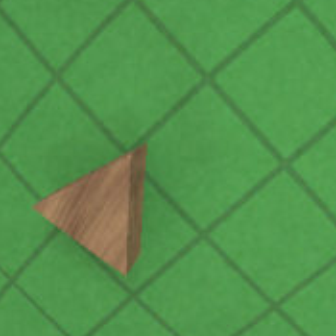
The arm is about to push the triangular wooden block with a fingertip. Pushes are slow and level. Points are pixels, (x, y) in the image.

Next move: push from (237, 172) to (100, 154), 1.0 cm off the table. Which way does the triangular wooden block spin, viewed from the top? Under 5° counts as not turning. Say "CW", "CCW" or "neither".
CCW
